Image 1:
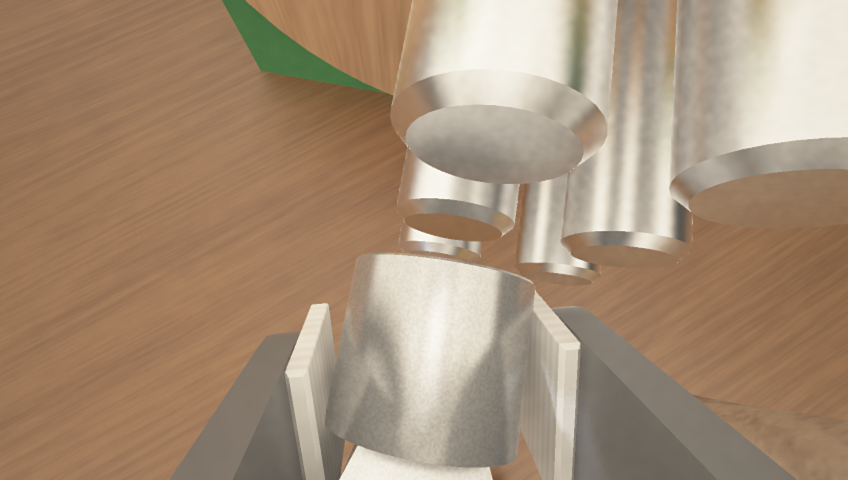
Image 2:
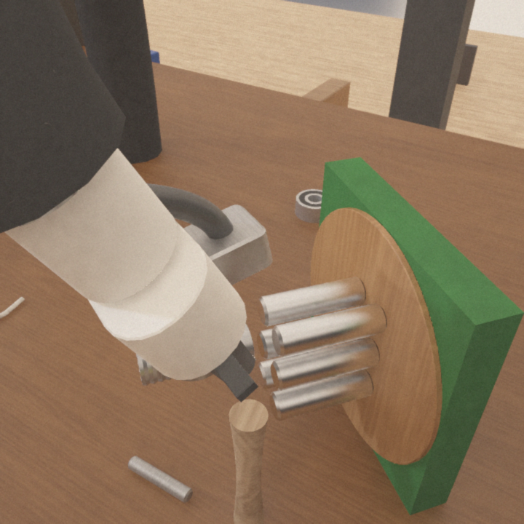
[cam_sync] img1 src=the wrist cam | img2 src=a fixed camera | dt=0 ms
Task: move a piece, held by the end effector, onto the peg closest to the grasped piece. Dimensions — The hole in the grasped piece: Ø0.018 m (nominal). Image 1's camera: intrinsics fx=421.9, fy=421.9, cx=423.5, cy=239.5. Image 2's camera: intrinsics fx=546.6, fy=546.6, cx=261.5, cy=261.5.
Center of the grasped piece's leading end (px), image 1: (444, 273)
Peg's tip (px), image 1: (452, 228)
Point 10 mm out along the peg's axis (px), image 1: (442, 296)
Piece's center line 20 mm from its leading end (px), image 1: (419, 436)
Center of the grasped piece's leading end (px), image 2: (248, 341)
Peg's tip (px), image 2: (260, 345)
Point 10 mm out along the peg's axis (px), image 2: (244, 349)
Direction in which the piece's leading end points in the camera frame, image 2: [0.95, -0.18, 0.26]
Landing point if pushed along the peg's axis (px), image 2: (260, 339)
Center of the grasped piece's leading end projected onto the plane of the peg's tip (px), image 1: (453, 219)
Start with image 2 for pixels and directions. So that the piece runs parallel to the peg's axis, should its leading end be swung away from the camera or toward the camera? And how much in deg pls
0 deg
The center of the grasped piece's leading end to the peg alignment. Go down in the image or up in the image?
Down
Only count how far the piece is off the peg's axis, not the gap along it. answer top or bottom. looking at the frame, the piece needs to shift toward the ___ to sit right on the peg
bottom
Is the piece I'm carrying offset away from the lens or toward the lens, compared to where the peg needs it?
It's offset toward the lens.
